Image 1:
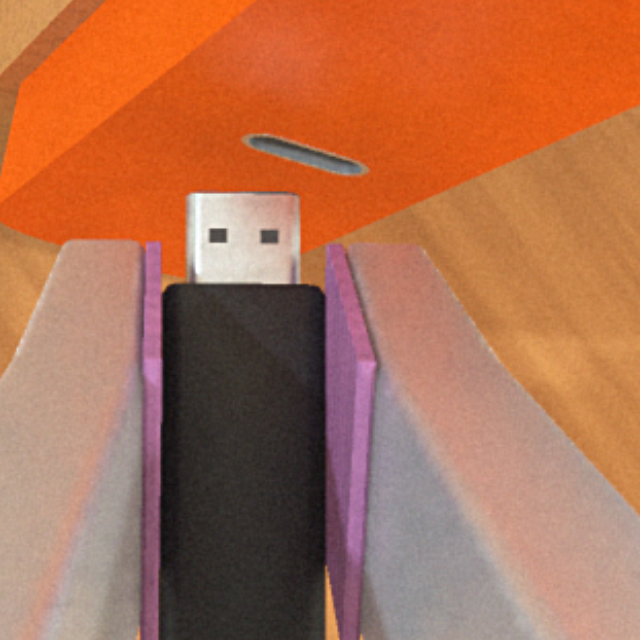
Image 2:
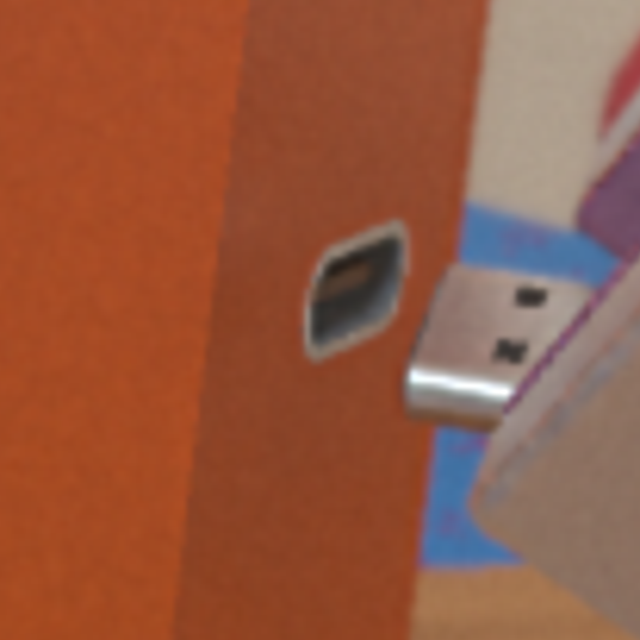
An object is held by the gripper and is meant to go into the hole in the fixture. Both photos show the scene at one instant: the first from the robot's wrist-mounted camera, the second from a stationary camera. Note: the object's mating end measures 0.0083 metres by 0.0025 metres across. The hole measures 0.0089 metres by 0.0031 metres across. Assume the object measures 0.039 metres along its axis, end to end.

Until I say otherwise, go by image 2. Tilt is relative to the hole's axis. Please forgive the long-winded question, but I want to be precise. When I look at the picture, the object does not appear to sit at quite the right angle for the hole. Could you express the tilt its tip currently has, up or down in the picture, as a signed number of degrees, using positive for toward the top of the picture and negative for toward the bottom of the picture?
-3°
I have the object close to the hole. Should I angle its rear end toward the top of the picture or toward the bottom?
Bottom
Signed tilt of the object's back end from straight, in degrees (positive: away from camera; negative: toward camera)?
+10°
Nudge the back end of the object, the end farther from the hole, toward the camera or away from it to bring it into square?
Toward the camera
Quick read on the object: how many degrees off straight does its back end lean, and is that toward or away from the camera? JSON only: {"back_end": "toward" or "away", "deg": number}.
{"back_end": "away", "deg": 10}
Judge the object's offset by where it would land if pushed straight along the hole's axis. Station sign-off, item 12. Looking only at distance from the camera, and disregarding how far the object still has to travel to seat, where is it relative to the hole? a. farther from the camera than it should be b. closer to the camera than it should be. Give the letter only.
b
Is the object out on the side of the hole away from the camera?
No
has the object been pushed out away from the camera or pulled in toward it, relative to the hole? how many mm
pulled in toward the camera, 3.9 mm
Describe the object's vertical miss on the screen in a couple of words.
Too far down
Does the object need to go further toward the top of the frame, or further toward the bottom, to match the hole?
Further toward the top
